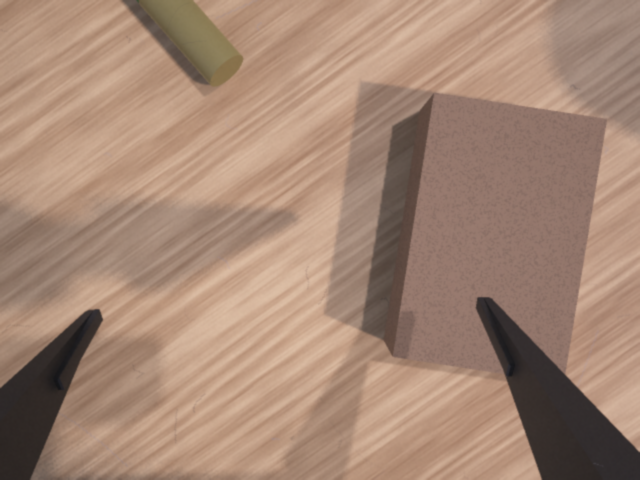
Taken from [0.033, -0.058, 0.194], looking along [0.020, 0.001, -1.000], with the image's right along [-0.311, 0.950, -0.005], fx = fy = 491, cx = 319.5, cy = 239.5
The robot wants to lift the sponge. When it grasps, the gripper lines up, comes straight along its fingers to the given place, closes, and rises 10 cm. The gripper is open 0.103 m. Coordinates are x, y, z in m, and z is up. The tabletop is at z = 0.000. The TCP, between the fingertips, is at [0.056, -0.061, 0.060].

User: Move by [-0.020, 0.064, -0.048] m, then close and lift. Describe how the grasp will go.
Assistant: It's held firmly, and lifts cleanly.

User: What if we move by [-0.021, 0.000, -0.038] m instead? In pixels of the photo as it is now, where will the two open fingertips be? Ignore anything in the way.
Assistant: [168, 238] and [461, 229]
